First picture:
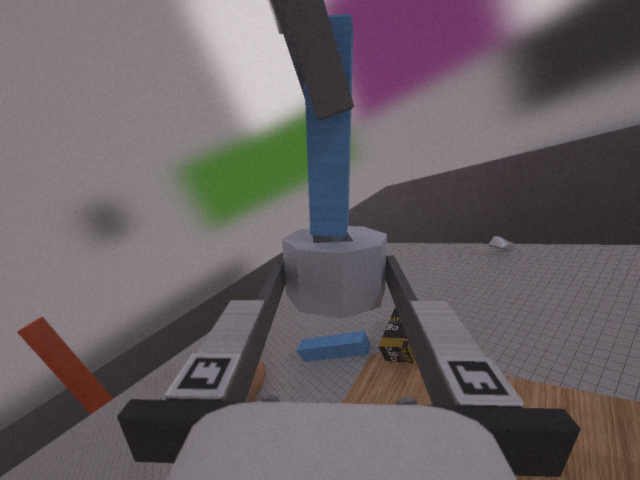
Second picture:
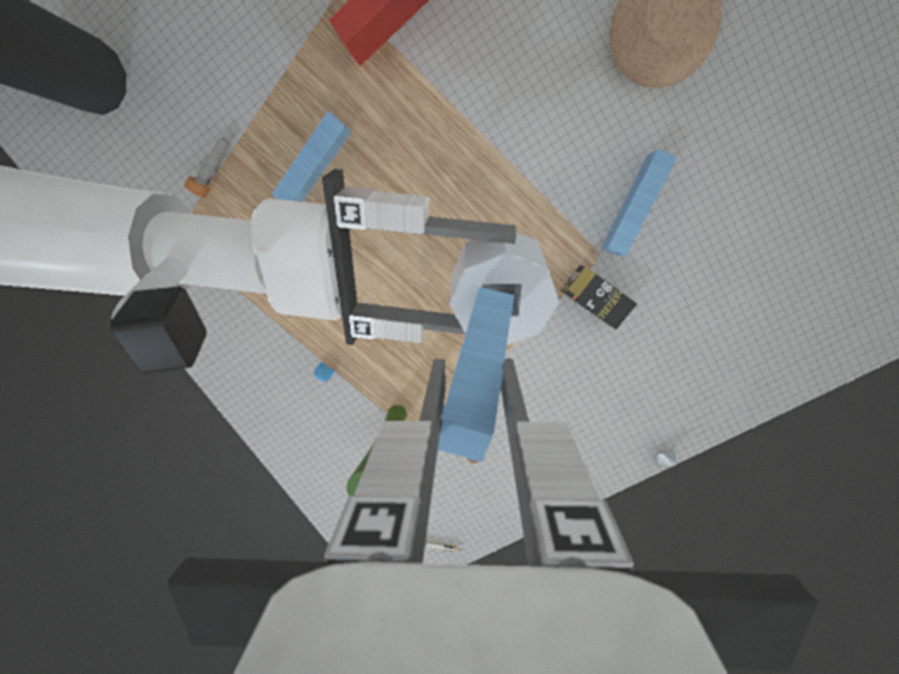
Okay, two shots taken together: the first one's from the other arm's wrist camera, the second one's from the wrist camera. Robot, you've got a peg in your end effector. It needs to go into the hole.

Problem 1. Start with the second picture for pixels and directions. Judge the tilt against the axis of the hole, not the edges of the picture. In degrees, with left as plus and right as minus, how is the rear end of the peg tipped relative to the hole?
+9°

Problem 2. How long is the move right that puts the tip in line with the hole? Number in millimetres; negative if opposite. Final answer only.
5

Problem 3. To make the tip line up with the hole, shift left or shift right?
Right

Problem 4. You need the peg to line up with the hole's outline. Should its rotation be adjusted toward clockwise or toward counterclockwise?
It should be adjusted toward counterclockwise.

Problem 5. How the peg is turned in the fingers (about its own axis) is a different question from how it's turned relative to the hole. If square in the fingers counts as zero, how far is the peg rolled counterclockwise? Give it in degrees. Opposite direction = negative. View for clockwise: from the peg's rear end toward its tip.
-12
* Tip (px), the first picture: [330, 229]
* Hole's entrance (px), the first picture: [331, 237]
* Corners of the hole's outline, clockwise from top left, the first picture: [312, 233], [347, 231], [353, 241], [313, 243]
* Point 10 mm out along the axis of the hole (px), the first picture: [331, 220]
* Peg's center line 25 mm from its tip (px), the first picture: [330, 187]
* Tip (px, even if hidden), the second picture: [492, 304]
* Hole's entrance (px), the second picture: [500, 300]
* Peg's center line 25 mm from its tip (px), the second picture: [487, 330]
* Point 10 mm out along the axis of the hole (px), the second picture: [502, 310]
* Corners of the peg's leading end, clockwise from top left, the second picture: [480, 287], [511, 295], [504, 320], [474, 313]
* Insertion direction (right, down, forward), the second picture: [0.04, -0.61, 0.79]
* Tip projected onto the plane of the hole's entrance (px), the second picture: [492, 299]
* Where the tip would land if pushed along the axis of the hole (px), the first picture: [330, 239]

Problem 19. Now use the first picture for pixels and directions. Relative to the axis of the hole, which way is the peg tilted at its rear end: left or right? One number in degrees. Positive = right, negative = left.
1
